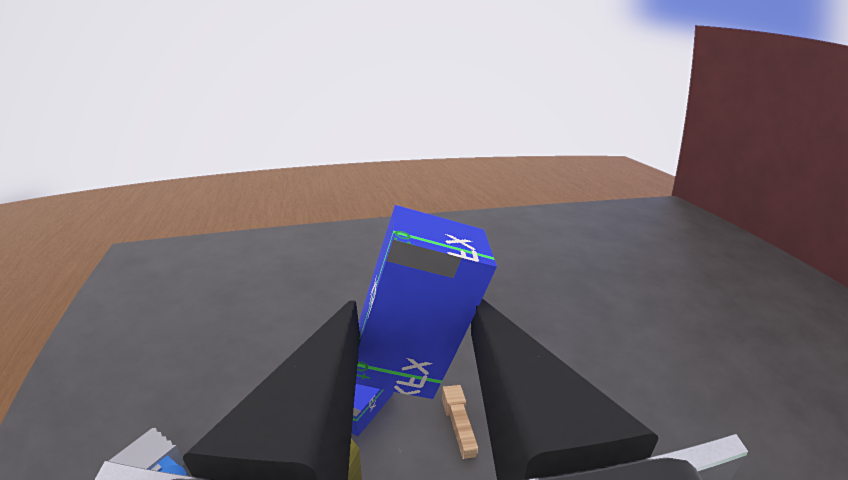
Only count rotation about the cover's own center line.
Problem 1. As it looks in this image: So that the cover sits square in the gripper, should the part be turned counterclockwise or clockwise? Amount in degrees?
19 deg counterclockwise
